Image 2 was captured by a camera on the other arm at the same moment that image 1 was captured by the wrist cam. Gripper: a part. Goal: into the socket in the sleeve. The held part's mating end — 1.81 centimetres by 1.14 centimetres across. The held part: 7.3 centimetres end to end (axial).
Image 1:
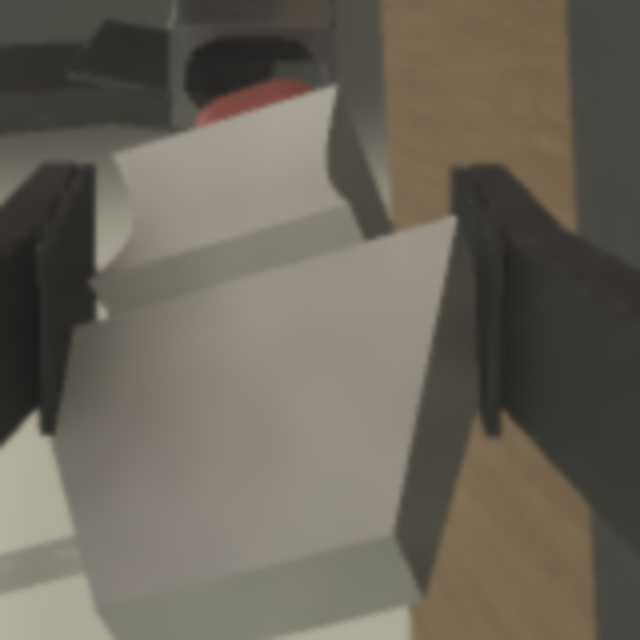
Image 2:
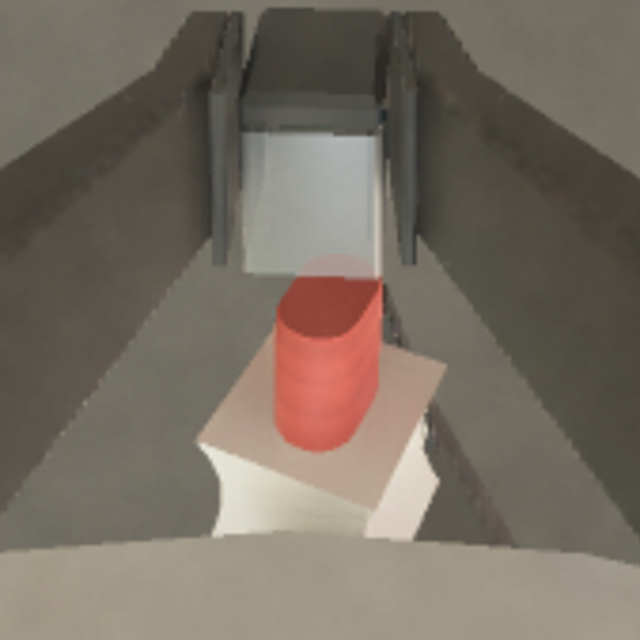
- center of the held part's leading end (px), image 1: [262, 121]
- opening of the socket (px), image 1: [253, 79]
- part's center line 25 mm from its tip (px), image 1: [261, 240]
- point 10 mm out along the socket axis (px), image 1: [251, 114]
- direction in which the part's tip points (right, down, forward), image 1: [-0.01, -0.46, 0.89]
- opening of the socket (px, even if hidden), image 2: [320, 215]
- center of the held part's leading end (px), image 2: [330, 294]
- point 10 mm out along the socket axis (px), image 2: [321, 280]
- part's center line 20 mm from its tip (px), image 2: [326, 410]
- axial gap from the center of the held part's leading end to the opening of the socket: 13.4 mm
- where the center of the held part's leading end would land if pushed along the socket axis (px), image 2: [328, 208]
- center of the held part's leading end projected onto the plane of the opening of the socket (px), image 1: [263, 73]

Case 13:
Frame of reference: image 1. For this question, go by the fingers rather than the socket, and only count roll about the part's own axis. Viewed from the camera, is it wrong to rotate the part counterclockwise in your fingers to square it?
Yes

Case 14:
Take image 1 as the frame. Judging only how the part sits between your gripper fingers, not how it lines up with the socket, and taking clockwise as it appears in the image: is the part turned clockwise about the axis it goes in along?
No

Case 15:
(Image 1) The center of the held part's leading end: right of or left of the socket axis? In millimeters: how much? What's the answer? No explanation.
1.5 mm right

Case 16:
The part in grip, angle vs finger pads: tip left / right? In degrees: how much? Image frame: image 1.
1 degree left

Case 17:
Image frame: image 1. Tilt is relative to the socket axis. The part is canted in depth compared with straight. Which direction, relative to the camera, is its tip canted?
Toward the camera

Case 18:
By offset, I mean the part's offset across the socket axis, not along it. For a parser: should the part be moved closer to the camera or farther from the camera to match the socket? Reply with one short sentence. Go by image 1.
It should be moved farther from the camera.

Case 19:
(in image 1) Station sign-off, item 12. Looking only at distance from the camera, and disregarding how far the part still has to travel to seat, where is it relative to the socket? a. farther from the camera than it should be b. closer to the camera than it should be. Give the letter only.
b

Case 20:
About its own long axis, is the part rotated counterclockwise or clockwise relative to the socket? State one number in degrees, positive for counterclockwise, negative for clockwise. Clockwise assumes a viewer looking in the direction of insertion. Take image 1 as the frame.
20
